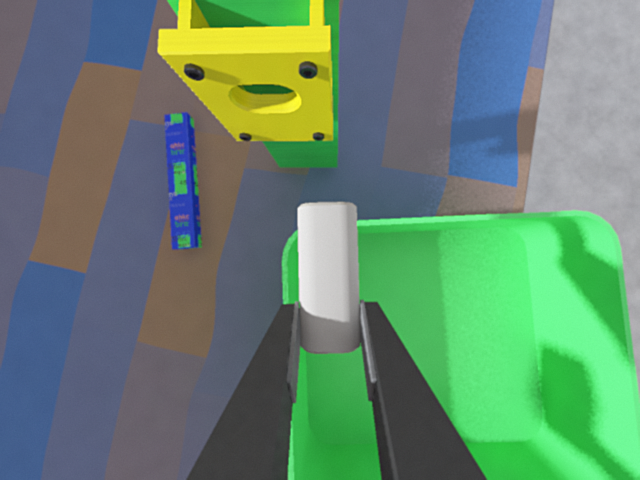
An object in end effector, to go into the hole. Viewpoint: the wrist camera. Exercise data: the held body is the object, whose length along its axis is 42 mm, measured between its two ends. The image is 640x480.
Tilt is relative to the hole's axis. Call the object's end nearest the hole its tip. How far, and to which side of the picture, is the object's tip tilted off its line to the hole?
2.2° to the left
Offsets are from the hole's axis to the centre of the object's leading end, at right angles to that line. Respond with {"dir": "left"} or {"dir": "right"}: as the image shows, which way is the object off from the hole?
{"dir": "right"}
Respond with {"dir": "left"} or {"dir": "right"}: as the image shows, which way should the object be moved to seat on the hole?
{"dir": "left"}
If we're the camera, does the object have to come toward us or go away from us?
toward us
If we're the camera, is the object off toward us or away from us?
away from us
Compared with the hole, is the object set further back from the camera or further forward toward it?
Further back
